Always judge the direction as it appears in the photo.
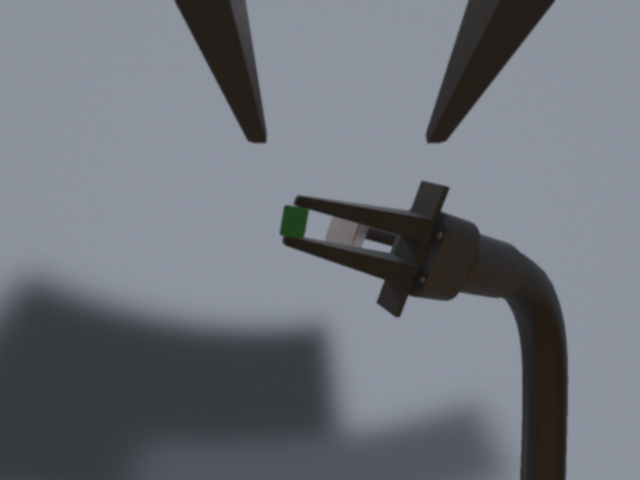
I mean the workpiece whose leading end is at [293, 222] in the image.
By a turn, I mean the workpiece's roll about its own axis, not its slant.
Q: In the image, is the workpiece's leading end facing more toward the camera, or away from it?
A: toward
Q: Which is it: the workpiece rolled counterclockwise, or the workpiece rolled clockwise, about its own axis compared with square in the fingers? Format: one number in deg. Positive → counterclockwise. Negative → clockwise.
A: 8
